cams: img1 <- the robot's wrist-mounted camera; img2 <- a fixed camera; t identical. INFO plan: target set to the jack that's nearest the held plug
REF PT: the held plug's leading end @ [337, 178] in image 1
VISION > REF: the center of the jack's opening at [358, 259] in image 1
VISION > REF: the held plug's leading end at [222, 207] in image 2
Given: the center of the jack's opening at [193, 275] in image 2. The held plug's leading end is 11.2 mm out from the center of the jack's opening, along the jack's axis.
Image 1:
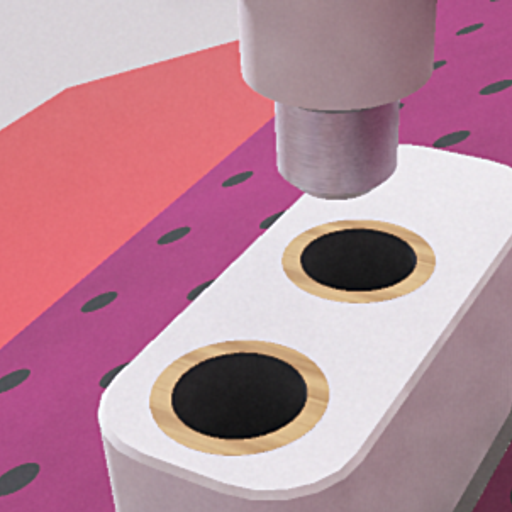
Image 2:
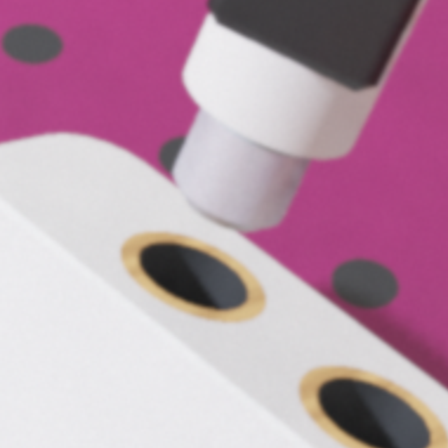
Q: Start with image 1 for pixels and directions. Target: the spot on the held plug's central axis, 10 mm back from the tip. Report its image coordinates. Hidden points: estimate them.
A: [337, 99]
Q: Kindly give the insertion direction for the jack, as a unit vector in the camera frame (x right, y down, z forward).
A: [0.03, 0.77, 0.64]
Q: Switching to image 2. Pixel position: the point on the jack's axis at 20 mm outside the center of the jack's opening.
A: [254, 136]
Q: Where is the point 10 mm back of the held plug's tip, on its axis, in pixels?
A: [255, 136]
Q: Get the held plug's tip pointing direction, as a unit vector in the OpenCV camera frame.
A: [-0.36, 0.76, 0.54]
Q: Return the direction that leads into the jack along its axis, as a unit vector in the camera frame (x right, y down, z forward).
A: [-0.34, 0.77, 0.54]
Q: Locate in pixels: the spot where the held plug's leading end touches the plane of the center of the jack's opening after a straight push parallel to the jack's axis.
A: [188, 284]
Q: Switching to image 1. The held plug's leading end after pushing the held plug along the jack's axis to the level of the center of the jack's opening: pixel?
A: [337, 259]
